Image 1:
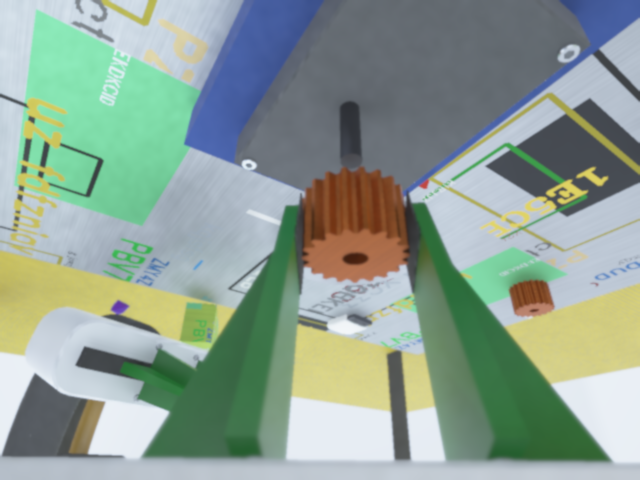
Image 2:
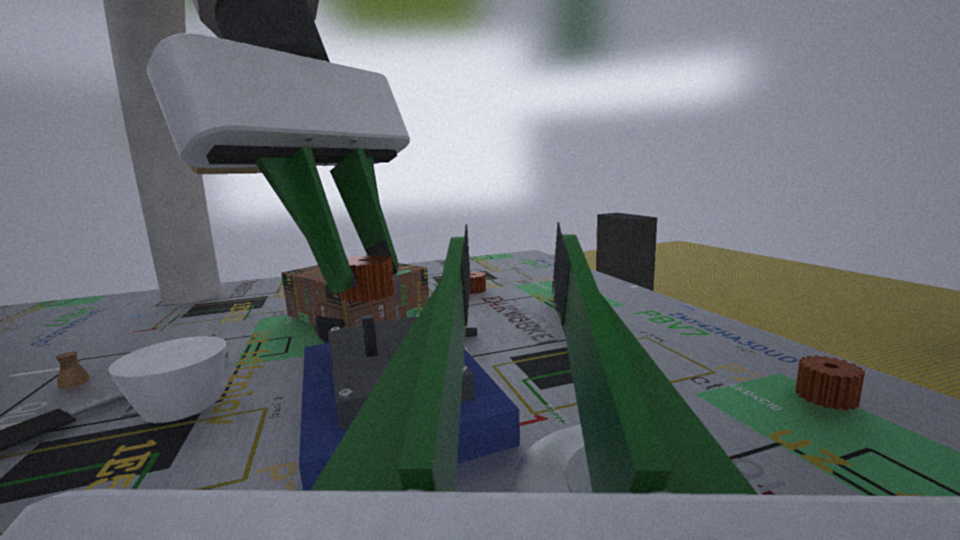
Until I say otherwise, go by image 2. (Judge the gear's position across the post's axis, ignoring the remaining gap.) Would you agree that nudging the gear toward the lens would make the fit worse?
Yes
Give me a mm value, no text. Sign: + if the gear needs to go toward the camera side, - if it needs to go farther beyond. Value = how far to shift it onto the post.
-1.7
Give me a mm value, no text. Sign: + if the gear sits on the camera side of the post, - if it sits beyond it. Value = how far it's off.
1.7
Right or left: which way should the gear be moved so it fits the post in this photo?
left
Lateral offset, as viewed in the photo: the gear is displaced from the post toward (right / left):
Right
